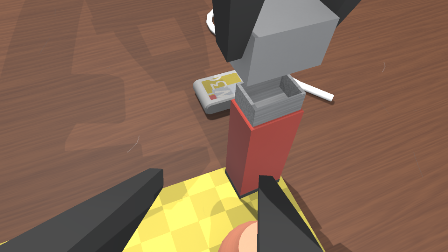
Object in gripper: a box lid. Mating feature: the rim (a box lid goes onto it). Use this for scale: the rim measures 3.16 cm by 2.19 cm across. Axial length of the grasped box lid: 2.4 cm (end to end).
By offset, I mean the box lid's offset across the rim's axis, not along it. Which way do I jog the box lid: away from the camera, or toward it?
away

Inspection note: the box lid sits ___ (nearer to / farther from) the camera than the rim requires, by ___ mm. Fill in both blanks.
Nearer to, 11 mm

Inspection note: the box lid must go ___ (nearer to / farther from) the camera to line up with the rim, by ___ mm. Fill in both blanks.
Farther from, 11 mm

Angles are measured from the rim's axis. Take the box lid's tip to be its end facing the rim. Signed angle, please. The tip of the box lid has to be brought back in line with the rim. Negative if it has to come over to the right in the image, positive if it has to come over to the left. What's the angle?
-1.9°

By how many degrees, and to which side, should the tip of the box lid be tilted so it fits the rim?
1.9° to the right

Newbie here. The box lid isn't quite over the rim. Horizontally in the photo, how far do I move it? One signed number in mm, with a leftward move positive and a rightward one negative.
-4 mm
